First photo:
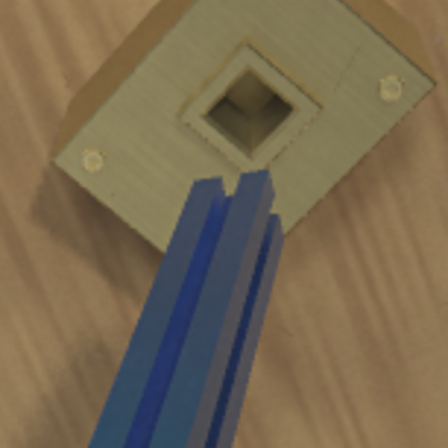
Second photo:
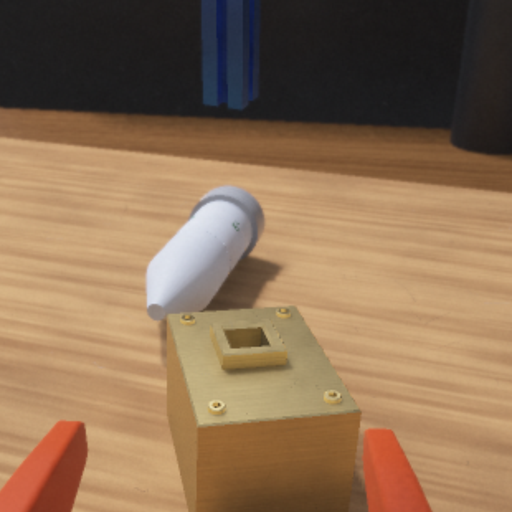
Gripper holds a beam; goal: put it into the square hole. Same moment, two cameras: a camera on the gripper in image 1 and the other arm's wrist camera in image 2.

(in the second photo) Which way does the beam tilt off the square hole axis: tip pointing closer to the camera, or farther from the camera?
farther
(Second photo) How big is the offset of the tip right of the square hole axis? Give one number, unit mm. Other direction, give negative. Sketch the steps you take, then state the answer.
Tip at (231, 100), square hole at (247, 335)
Gap along the axis ≈ 63.0 mm
Pushed straight in, it lands at (222, 329)
Its miss has a component of 25.1 px left
Scale that way ≈ 3.68 px/mm
Offset = 25.1 / 3.68 = 6.8 mm
Answer: -6.8
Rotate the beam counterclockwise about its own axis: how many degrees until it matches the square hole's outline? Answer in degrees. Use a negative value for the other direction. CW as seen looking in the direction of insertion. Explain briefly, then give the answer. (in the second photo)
Across its tip, its midline runs from (212, 97) to (250, 102)
Matched to the square hole, that would run from (210, 101) to (251, 98)
So it's rolled about 36° clockwise
Answer: 36
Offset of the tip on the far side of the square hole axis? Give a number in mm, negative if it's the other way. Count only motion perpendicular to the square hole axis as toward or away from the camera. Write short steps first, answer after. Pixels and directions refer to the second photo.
The second photo: tip at (231, 100), square hole at (247, 335)
The first photo: tip at (239, 209), square hole at (250, 113)
Let g be the gap along the axis, d the offset away from the second photo's camera, and s the offset to the right in the second photo
s ≈ -6.8 mm
In the second photo it looks 55.6 mm out along the axis: 0.86 g + 0.51 d + 0.01 s = 55.6
In the first photo it looks -1.6 mm across the axis (right is positive): 0.84 d + 0.54 s = -1.6
Solving: g = 63.3 mm, d = 2.5 mm
Answer: 2.5
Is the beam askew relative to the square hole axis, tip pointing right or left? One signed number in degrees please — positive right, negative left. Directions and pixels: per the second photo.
2
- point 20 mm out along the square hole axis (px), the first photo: (250, 152)
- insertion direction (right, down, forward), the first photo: [0.13, -0.39, 0.91]
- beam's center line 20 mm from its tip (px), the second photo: (231, 14)
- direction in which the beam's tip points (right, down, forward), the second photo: [0.03, 0.85, 0.52]
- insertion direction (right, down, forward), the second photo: [-0.02, 0.91, 0.41]
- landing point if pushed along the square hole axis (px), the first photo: (239, 72)
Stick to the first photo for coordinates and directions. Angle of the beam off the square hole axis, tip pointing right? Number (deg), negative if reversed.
7
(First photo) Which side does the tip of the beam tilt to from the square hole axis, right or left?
right
